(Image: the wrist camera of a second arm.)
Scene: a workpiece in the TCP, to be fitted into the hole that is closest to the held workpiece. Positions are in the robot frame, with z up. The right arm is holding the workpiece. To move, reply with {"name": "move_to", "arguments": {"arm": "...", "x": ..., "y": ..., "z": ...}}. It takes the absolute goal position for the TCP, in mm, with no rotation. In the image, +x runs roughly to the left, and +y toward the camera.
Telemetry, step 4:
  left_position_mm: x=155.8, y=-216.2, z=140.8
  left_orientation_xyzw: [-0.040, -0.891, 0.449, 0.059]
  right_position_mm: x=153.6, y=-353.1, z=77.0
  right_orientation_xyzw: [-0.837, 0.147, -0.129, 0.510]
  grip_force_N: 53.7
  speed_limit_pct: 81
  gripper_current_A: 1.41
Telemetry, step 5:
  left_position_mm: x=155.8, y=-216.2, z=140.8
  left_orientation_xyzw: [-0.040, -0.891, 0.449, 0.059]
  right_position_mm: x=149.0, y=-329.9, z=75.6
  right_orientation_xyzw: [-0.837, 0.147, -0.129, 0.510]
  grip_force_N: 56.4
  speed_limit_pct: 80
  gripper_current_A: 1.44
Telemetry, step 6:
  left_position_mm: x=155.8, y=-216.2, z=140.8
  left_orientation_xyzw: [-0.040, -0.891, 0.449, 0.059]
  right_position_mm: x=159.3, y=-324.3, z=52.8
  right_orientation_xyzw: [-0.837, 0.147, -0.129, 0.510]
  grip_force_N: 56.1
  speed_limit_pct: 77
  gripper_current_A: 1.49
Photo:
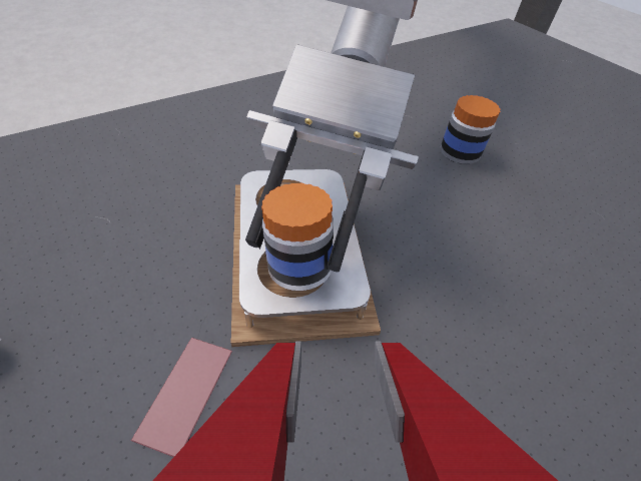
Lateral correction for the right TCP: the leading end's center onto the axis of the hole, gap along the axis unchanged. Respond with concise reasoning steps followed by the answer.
Now at x=159.3, y=-324.3, z=52.8
Move by x=5.1, y=-2.1, z=0.0
x: 159.3 + 5.1 = 164.4
y: -324.3 - 2.1 = -326.4
z: 52.8 + 0.0 = 52.8
Answer: {"name": "move_to", "arguments": {"arm": "right", "x": 164.4, "y": -326.4, "z": 52.8}}
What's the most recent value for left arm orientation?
[-0.040, -0.891, 0.449, 0.059]
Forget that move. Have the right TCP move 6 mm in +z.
{"name": "move_to", "arguments": {"arm": "right", "x": 159.3, "y": -324.3, "z": 58.8}}
